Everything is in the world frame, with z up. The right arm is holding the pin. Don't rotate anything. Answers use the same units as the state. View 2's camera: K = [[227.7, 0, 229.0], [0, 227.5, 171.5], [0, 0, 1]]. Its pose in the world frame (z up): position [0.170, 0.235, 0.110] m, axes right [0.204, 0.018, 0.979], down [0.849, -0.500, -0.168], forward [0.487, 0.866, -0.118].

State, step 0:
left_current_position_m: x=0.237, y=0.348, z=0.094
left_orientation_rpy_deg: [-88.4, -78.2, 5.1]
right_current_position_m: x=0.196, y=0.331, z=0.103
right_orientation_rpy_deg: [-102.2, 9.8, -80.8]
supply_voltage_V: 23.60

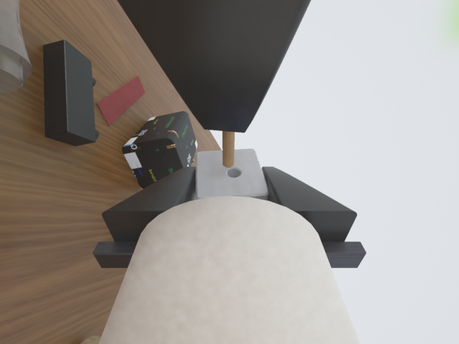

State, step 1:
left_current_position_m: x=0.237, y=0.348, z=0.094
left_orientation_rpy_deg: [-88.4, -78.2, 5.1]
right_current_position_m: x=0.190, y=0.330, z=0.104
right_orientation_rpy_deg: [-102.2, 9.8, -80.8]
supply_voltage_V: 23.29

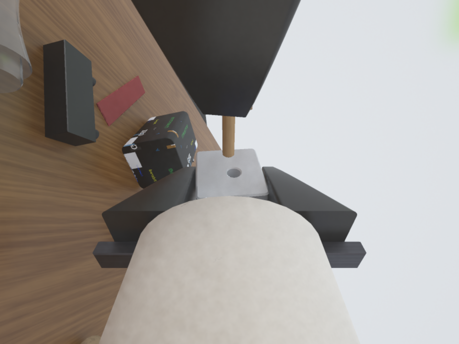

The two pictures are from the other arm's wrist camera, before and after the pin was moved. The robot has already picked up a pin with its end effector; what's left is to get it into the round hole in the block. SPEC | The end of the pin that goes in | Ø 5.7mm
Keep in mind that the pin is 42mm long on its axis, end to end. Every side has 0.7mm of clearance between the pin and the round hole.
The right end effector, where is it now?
x=0.190, y=0.330, z=0.104
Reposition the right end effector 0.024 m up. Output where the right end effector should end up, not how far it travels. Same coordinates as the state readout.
x=0.190, y=0.330, z=0.128
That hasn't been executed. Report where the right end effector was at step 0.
x=0.196, y=0.331, z=0.103
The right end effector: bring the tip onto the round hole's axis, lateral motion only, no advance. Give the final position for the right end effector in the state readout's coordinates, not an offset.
x=0.191, y=0.330, z=0.107
